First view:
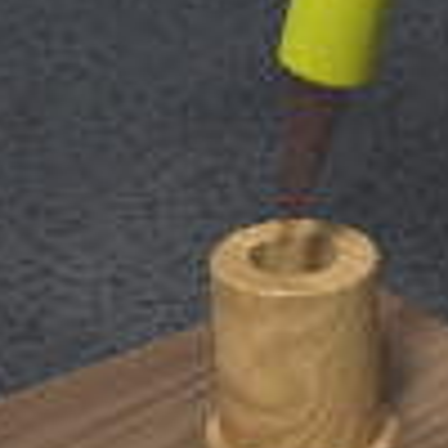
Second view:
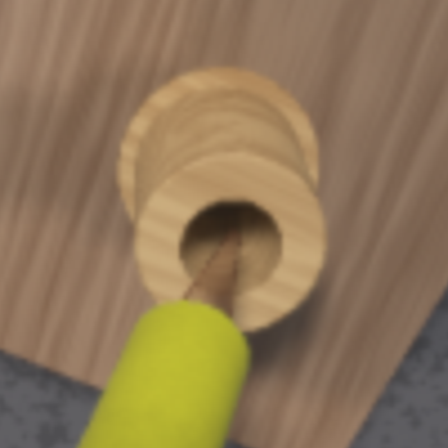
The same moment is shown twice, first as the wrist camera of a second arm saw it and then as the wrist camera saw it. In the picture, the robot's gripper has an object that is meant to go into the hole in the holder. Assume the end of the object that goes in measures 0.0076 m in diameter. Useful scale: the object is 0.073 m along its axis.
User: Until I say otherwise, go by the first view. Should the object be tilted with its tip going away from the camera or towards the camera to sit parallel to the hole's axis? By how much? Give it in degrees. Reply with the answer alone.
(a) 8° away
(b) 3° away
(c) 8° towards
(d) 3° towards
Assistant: d
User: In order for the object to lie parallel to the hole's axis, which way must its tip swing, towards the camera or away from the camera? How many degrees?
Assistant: 3° towards
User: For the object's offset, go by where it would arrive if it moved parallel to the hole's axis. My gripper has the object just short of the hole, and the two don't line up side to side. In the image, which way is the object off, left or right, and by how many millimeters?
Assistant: Left, 1.4 mm
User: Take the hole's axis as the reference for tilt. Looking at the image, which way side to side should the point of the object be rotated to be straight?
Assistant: Right
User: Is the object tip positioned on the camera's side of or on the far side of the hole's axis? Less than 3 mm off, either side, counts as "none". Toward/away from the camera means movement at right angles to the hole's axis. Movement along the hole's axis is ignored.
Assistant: none
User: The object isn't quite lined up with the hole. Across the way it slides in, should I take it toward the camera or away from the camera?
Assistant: away
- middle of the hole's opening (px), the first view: [294, 255]
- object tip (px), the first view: [283, 246]
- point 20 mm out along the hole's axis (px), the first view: [288, 112]
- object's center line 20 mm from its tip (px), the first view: [316, 108]
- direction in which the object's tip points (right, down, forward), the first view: [-0.23, 0.84, 0.50]
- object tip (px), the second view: [234, 236]
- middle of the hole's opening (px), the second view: [230, 248]
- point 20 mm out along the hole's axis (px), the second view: [242, 322]
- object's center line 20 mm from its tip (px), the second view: [200, 324]
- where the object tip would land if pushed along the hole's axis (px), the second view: [233, 229]
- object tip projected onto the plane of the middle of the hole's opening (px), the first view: [283, 261]
